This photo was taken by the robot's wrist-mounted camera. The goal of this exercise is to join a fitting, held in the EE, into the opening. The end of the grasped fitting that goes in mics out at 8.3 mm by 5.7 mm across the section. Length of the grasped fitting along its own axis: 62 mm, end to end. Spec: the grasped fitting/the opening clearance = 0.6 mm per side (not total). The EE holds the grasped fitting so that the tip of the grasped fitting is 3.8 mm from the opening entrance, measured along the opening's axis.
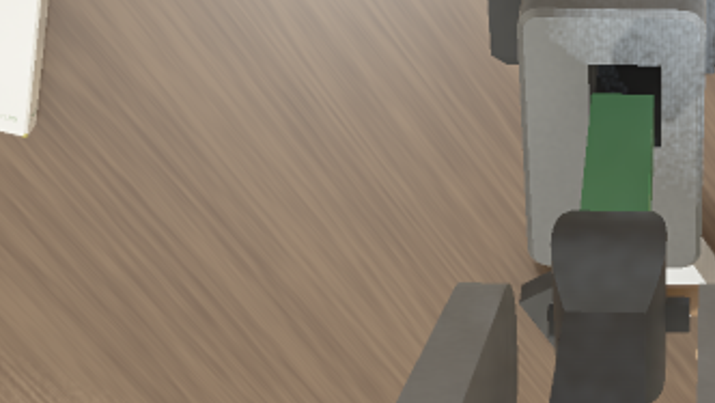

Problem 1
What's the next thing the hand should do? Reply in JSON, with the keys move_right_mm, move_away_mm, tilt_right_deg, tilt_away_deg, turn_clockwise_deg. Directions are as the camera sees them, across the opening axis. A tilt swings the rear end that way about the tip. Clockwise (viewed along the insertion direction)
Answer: {"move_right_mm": 0.0, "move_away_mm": 0.0, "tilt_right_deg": 0, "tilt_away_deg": 0, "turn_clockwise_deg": 0}
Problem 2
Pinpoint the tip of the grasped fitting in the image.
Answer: [623, 129]
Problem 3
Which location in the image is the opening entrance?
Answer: [624, 106]
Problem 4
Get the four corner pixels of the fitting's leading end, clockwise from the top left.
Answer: [593, 93], [652, 94], [652, 164], [594, 163]
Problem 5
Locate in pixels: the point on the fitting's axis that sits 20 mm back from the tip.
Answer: [613, 267]
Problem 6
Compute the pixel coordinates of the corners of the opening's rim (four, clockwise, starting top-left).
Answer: [588, 64], [661, 65], [660, 147], [589, 146]
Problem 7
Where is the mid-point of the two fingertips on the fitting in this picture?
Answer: [608, 350]
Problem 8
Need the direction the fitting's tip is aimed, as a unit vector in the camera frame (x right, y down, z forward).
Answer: [0.00, -0.55, 0.84]
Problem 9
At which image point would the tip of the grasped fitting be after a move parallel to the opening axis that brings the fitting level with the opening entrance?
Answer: [624, 106]
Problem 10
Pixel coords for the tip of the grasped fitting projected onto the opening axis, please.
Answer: [623, 129]
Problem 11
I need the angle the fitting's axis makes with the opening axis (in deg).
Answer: 0
